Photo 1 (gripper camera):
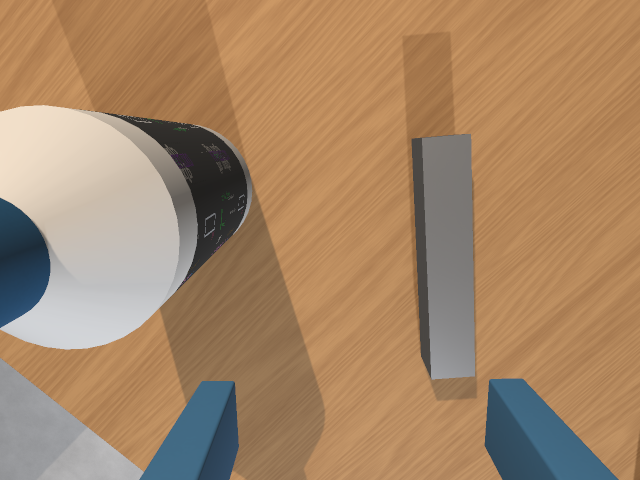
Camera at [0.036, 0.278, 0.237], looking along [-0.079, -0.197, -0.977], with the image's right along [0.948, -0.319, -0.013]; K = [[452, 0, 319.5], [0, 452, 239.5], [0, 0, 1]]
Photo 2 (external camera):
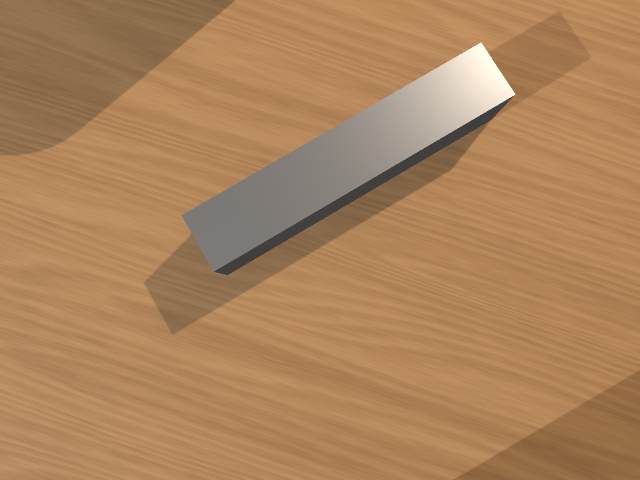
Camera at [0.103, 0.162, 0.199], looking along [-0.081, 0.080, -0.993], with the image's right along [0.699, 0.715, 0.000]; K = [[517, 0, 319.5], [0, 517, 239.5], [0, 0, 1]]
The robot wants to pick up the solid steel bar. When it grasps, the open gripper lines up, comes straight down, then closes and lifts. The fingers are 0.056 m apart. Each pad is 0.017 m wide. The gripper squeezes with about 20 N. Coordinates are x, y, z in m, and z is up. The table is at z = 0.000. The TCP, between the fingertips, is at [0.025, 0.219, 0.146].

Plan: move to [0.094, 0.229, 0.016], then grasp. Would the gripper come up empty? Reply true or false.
false

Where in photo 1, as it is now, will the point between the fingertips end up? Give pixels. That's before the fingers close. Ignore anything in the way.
[469, 201]
